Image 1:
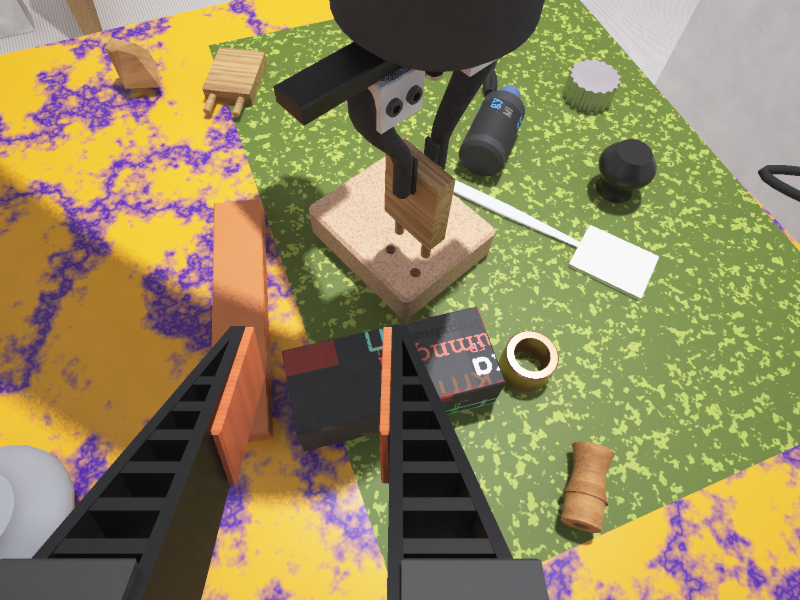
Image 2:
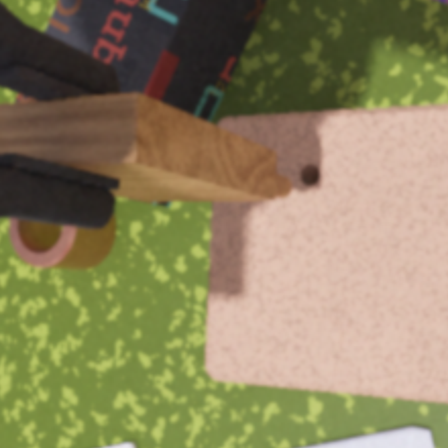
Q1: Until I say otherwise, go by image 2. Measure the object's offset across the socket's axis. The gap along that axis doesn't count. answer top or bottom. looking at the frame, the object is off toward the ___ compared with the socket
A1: bottom
